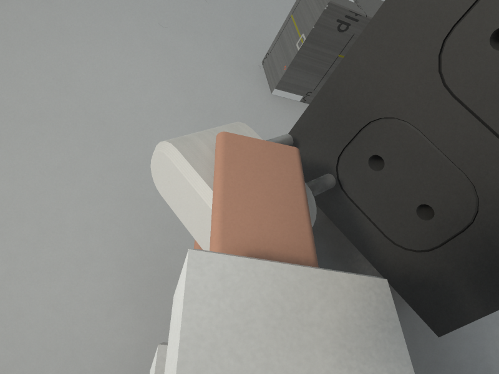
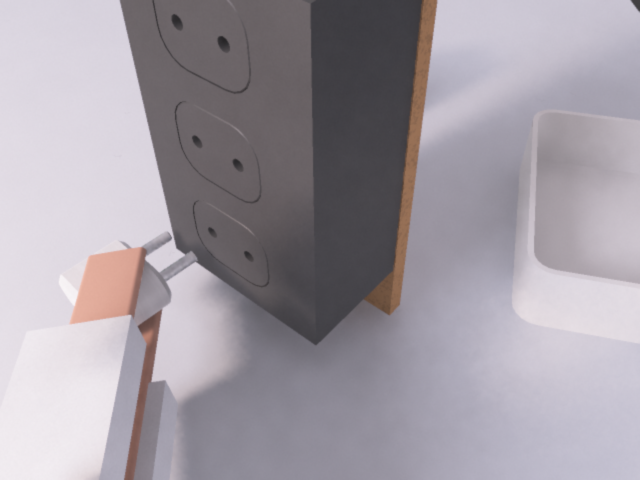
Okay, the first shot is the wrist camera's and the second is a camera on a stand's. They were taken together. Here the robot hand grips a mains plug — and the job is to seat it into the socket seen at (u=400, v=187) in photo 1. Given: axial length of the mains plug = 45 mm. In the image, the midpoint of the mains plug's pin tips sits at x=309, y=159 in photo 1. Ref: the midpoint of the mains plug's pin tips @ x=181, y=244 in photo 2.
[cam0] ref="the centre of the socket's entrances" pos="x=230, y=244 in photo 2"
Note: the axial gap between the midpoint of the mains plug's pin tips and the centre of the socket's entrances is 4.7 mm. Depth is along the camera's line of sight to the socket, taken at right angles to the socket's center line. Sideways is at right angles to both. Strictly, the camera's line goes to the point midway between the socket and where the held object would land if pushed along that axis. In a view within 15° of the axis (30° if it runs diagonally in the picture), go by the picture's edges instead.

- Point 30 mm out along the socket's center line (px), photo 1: x=350, y=232
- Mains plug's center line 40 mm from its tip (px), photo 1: x=204, y=200
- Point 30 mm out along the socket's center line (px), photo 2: x=168, y=292
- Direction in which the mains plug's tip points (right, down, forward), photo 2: [0.74, -0.54, 0.41]
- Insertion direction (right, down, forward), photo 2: [0.64, -0.55, 0.53]
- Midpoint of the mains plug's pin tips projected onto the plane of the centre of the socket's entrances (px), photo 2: x=190, y=238
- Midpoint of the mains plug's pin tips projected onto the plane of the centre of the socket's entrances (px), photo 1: x=317, y=155

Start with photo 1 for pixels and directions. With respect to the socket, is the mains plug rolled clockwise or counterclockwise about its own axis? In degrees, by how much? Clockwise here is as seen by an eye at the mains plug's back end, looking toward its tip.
Counterclockwise, 9°

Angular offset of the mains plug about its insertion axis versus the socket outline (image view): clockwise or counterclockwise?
counterclockwise

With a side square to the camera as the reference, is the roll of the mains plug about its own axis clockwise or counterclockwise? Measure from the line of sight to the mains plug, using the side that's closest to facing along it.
Counterclockwise

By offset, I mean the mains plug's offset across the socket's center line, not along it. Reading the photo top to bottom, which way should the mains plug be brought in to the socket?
Toward the bottom

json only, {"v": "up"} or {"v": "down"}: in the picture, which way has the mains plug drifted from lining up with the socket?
{"v": "up"}

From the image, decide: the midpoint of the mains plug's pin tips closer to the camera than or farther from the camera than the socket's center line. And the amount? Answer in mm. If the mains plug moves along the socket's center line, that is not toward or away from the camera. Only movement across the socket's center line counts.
Farther, 16.2 mm

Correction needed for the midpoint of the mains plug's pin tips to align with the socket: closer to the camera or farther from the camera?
Closer

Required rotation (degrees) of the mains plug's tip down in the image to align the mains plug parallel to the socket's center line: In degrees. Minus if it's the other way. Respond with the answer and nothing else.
-7

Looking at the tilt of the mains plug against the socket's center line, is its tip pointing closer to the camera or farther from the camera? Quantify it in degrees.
Closer, 5°

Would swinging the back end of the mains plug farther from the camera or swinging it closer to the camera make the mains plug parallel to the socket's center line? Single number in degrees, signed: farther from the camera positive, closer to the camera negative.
-5
